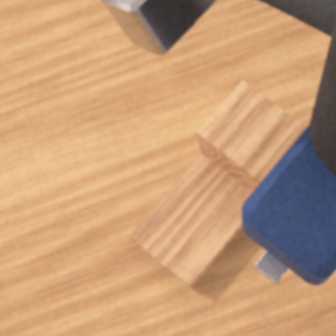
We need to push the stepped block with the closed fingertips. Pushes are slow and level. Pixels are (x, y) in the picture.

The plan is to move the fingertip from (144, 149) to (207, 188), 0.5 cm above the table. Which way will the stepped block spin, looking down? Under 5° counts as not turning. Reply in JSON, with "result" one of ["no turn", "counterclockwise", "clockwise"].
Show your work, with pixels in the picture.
In the picture, it goes mostly right.
The center of mass is at (235, 167). Projected to the push's height, it's at (235, 173).
The push's line passes below the center of mass.
Pushing right, below the center of mass, turns it counterclockwise.
Answer: {"result": "counterclockwise"}
